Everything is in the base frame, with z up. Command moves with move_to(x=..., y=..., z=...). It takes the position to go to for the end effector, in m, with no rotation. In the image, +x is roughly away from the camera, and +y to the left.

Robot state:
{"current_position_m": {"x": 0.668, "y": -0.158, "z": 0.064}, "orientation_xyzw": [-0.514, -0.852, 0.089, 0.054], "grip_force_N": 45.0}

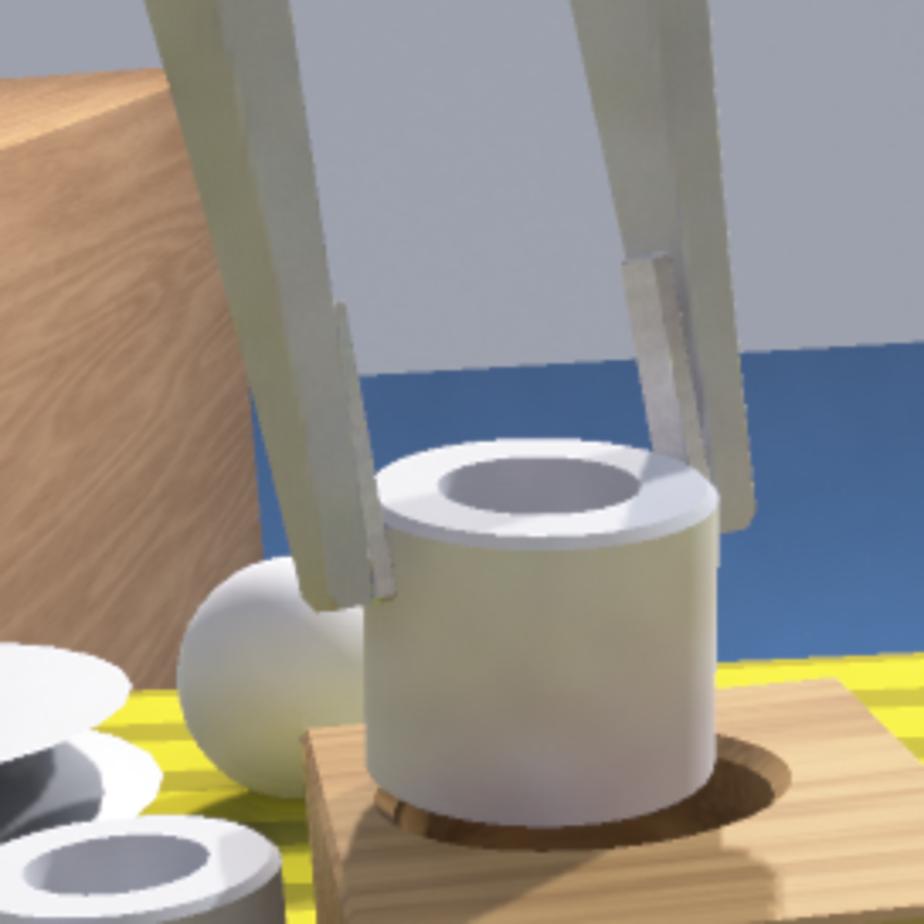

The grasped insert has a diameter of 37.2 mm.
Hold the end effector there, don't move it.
move_to(x=0.668, y=-0.158, z=0.064)
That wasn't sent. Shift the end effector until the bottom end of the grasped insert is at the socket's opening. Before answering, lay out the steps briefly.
Now at {"x": 0.668, "y": -0.158, "z": 0.064}
Move by {"x": 0.001, "y": -0.004, "z": -0.004}
x: 0.668 + 0.001 = 0.669
y: -0.158 - 0.004 = -0.162
z: 0.064 - 0.004 = 0.060
Final answer: move_to(x=0.669, y=-0.162, z=0.060)
